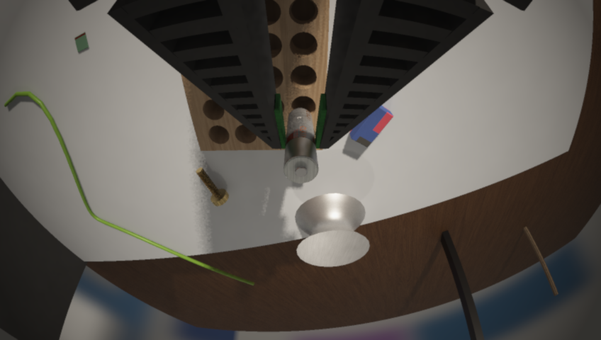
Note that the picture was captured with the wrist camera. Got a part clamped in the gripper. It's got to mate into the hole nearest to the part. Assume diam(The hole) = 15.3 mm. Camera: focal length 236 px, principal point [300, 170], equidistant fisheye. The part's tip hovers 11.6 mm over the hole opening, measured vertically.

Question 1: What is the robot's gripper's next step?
Tilt the part's tail end 4 deg away from the camera, pivoting on its tip. Shift the part 2.0 mm right and 2.3 mm toward the camera. Then guide it straight in.
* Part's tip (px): [300, 119]
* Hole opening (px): [303, 107]
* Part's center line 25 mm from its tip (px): [300, 140]
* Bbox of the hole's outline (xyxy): [291, 95, 315, 117]
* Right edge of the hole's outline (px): [315, 107]
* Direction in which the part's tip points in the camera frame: [-0.01, -0.60, 0.80]
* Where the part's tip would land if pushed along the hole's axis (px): [300, 110]
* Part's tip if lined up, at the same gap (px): [303, 115]
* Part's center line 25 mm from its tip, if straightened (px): [299, 142]
